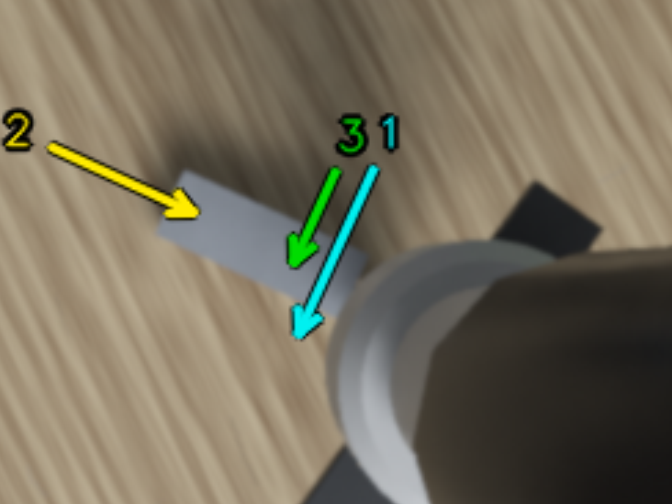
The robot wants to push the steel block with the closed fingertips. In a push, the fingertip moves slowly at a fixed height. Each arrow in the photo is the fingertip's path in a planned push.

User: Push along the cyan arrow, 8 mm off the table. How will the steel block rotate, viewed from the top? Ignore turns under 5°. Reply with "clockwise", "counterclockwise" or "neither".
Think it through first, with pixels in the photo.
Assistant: The push goes from (373, 169) to (298, 333).
In the photo, it goes mostly down.
The center of mass is at (260, 245).
The push's line passes right of the center of mass.
Pushing down, right of the center of mass, turns it clockwise.
Answer: clockwise
